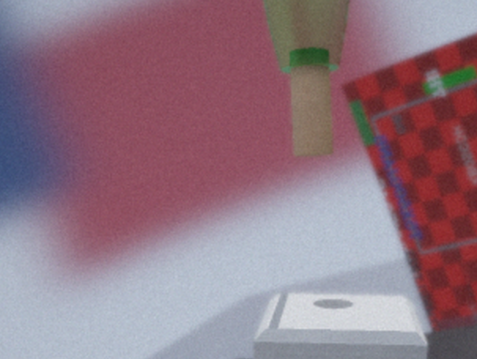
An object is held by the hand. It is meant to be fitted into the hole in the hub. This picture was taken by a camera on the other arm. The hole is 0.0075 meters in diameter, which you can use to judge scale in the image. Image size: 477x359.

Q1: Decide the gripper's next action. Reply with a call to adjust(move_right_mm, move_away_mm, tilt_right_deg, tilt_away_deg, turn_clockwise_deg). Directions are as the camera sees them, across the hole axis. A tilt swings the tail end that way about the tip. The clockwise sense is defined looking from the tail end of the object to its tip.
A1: adjust(3.9, 8.9, 4, -7, 0)

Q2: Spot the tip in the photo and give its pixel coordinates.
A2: [313, 155]

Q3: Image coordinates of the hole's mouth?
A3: [333, 303]

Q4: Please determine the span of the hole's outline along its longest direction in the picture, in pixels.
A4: 40

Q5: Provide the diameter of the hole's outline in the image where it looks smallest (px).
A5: 10

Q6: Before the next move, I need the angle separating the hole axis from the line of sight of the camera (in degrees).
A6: 75

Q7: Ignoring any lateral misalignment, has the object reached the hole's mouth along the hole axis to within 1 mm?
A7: no

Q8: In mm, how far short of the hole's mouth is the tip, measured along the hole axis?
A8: 28 mm

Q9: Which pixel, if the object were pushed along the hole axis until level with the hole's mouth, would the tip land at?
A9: [311, 316]
